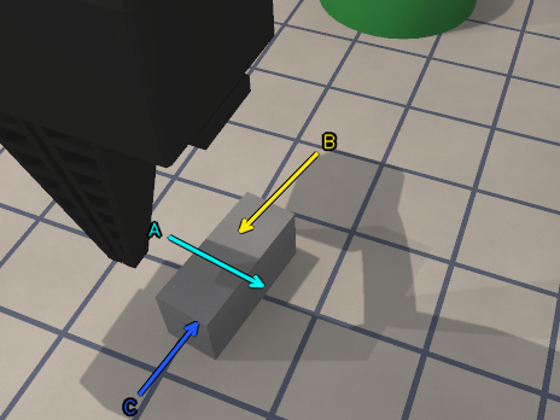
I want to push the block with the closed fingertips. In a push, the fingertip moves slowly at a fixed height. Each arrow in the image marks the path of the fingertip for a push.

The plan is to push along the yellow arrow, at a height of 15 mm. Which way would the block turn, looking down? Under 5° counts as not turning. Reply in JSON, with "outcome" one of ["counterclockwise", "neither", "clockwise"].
{"outcome": "counterclockwise"}
